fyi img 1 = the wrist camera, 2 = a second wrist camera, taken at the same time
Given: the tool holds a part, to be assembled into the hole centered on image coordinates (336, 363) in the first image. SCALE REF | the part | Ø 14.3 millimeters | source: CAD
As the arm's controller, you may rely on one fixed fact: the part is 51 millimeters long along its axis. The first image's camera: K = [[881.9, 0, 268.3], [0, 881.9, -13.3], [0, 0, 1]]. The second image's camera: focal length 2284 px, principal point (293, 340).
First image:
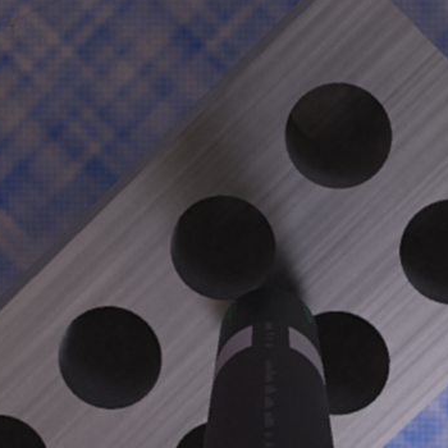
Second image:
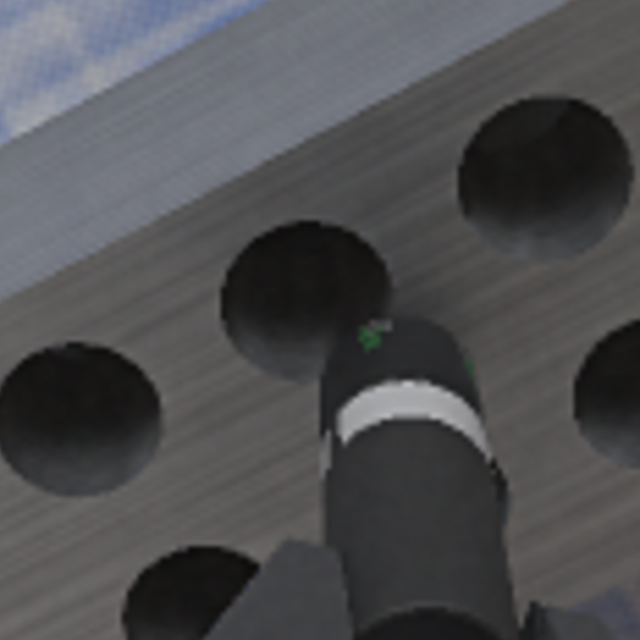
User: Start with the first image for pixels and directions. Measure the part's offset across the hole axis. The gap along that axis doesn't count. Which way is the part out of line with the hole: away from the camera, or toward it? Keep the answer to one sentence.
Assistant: It is out of line toward the camera.
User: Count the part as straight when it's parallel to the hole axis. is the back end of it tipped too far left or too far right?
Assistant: right
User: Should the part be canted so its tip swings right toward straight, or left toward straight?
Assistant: Right
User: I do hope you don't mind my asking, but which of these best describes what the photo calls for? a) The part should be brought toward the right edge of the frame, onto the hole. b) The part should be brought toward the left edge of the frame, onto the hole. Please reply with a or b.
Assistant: a
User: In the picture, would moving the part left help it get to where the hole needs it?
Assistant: No
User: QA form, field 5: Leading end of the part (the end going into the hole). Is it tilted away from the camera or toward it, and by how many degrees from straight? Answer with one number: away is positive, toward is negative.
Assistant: 2°
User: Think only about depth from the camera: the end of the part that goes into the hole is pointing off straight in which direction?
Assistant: Away from the camera
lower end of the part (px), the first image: (268, 335)
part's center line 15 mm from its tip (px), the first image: (268, 381)
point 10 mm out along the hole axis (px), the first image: (339, 396)
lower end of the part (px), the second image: (398, 386)
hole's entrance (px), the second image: (307, 303)
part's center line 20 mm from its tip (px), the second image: (408, 491)
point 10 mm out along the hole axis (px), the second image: (313, 347)
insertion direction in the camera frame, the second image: [-0.05, -0.39, 0.92]
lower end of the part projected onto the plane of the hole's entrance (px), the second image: (396, 376)
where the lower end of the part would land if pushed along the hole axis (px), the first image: (269, 329)
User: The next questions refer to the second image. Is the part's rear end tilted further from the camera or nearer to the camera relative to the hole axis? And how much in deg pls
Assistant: 1° further
